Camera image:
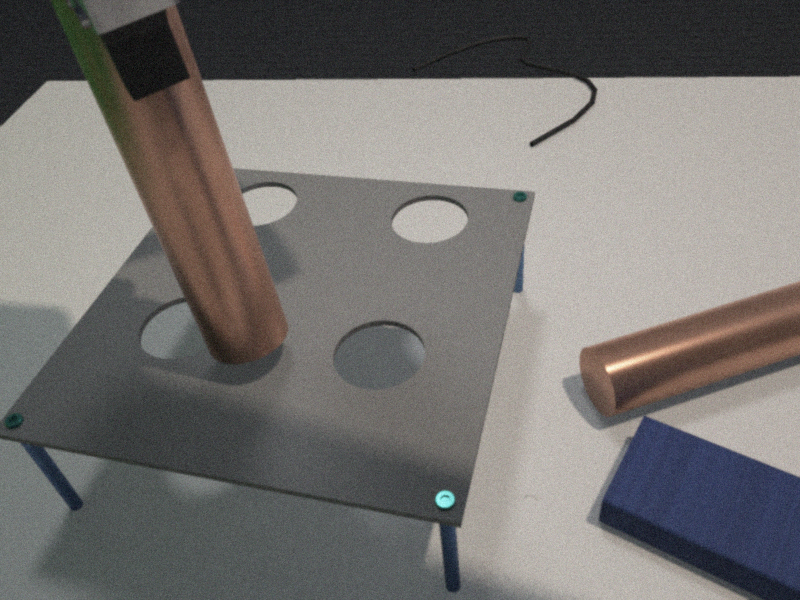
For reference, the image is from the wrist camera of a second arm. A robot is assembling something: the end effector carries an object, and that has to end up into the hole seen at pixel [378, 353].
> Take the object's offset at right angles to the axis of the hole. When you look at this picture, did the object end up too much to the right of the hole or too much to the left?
left
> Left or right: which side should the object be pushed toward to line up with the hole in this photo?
right
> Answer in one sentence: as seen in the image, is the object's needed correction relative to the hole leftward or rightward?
Its needed correction is rightward.
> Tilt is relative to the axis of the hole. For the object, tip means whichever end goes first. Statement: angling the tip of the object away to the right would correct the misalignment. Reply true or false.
false
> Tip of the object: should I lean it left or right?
Left.
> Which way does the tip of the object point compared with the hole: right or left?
Right
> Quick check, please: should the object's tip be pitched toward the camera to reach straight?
No
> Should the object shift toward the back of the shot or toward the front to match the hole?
Toward the front
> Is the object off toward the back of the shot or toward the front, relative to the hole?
Toward the back
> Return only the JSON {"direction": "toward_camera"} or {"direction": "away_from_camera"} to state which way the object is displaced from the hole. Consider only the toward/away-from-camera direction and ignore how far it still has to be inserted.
{"direction": "away_from_camera"}
